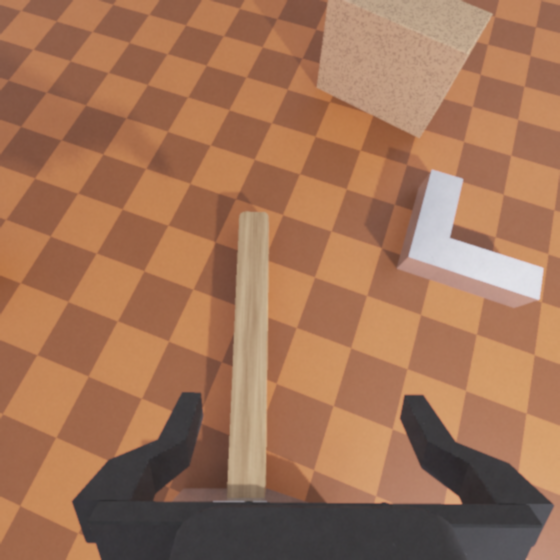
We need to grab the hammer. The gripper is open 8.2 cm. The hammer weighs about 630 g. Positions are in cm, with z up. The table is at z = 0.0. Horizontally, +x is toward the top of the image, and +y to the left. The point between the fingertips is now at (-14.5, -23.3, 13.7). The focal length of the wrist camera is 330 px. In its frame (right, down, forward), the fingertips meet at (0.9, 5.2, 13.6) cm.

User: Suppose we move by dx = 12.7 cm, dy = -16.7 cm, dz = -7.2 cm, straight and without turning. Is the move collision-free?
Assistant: Yes
